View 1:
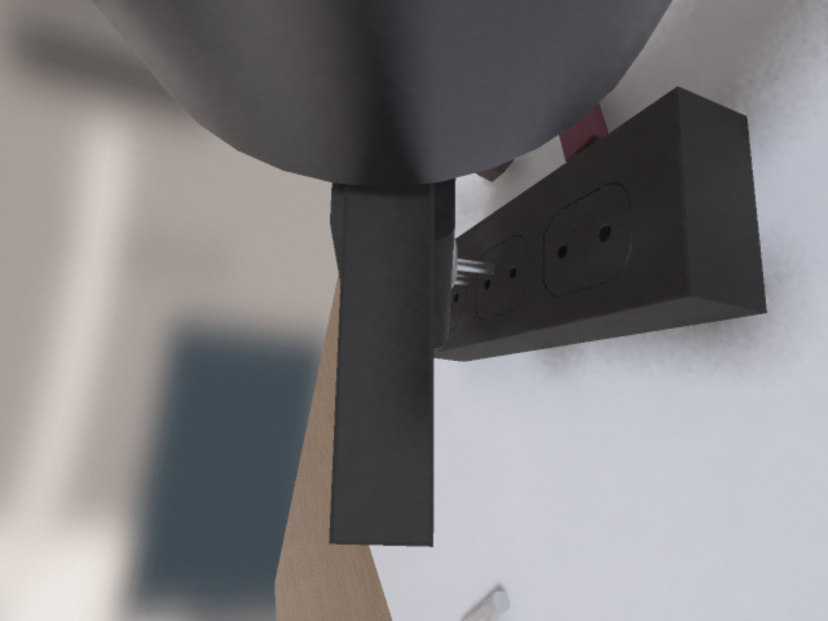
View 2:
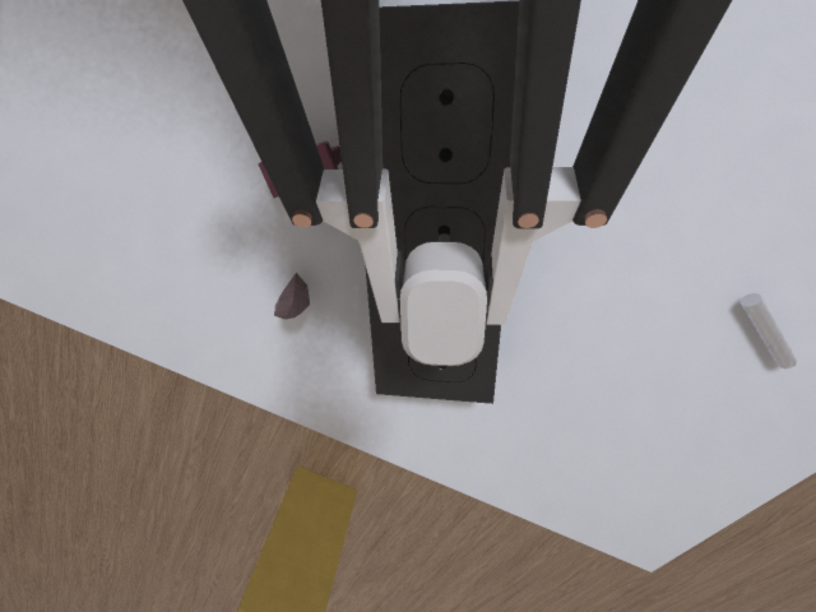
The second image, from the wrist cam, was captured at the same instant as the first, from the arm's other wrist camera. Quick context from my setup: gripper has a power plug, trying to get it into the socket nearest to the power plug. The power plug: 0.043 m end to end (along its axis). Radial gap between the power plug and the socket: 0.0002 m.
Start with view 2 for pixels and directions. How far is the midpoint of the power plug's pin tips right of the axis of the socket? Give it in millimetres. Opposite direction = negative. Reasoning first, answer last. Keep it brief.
Tip at [443, 261], socket at [443, 253]
Gap along the axis ≈ 9.7 mm
Pushed straight in, it lands at [445, 250]
Its miss has a component of 1.3 px right
Scale that way ≈ 2.5 px/mm
Offset = 1.3 / 2.5 = 0.5 mm
Final answer: 0.5
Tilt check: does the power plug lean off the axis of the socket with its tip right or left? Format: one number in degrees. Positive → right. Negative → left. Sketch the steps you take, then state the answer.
Tip at [443, 261]
30 mm back along its center line: [443, 302]
If it were straight, that would be at [437, 302]
The difference has a component of 5.9 px right
At about 3.06 px/mm, that's 5.9 / 3.06 = 1.9 mm
Its rear end leans asin(1.9 / 30) = 4° that way, so its tip points left
Final answer: -4
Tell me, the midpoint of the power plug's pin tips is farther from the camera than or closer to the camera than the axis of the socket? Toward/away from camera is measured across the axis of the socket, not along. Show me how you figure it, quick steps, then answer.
View 2: tip at [443, 261], socket at [443, 253]
View 1: tip at [480, 275], socket at [499, 278]
Let g be the gap along the axis, d the offset away from view 2's camera, and s the offset to the right in view 2
s ≈ 0.5 mm
In view 2 it looks 2.9 mm out along the axis: 0.44 g + 0.9 d = 2.9
In view 1 it looks 7.6 mm out along the axis: 0.86 g + 0.5 d - 0.11 s = 7.6
Solving: g = 9.8 mm, d = -1.6 mm
Final answer: closer
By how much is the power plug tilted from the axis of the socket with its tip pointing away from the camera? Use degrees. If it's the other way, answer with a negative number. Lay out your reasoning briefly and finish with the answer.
If it were straight, the power plug would be seen about 27° from end-on
It's seen about 27° from end-on
Its rear end leans 27 - 27 = 0°
Final answer: 0
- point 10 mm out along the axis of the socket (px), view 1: [478, 274]
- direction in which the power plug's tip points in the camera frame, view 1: [0.93, 0.09, 0.36]
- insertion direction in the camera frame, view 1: [0.93, 0.15, 0.34]
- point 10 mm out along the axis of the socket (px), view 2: [441, 265]
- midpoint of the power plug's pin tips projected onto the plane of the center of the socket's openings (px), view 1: [501, 279]
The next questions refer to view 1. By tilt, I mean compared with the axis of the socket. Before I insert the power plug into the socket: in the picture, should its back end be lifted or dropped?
Lifted
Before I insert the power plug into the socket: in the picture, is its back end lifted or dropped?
Dropped
